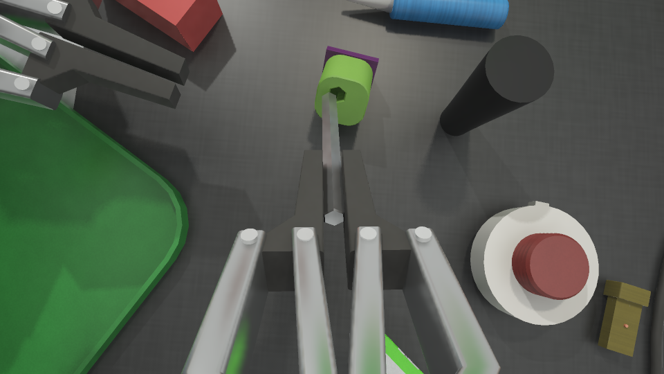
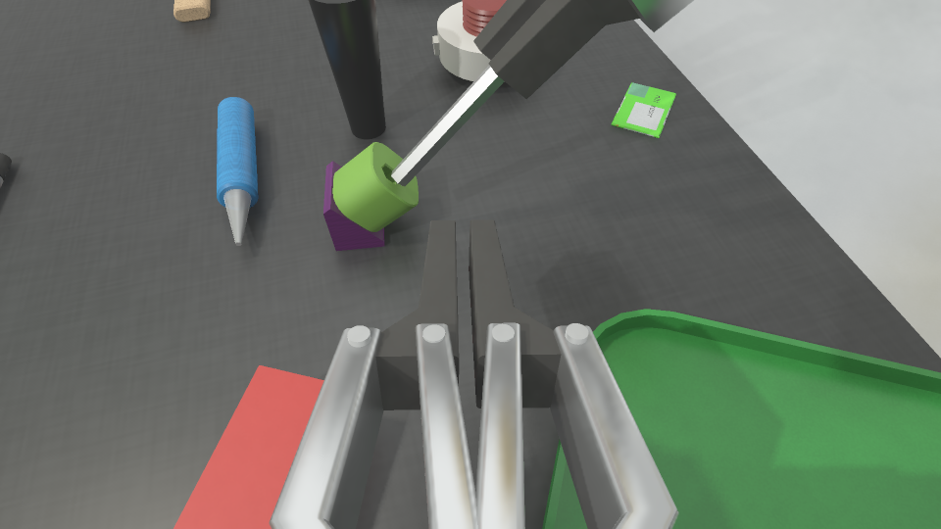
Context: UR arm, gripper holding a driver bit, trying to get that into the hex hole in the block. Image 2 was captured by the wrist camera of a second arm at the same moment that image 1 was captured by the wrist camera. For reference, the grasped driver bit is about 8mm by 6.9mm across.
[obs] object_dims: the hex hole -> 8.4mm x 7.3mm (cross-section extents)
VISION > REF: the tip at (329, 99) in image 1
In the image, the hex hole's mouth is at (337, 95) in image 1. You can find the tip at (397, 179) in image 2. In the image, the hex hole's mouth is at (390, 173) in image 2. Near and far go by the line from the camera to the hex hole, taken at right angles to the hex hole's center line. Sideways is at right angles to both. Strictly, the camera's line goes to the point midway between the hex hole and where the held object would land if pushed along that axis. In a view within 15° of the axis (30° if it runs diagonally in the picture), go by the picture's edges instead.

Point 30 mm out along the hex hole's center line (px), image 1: (327, 131)
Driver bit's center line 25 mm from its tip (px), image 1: (330, 125)
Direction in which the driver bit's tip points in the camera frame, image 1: [-0.03, -0.64, 0.77]
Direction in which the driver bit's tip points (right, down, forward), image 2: [-0.68, 0.61, 0.41]
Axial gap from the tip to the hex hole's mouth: 1.9 mm
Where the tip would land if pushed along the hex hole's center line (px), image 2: (394, 182)
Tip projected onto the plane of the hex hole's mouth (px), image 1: (329, 97)
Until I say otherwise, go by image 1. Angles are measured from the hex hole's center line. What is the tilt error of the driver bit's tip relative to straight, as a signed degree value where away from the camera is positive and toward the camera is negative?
+7°
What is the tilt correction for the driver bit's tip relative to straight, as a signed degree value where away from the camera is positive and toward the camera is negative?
-7°
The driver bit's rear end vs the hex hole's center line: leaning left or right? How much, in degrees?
9° right
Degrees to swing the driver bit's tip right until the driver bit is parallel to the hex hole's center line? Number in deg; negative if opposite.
9
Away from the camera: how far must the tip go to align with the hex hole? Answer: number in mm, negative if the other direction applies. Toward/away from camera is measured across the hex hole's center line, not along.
-2.3
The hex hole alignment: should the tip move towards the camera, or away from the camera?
Towards
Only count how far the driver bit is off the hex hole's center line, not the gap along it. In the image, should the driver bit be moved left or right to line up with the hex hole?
Right
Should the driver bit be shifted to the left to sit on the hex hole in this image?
No
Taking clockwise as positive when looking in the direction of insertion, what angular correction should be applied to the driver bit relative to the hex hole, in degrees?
13°
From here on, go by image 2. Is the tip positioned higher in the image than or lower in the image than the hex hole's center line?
Lower
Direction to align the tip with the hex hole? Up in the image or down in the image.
Up
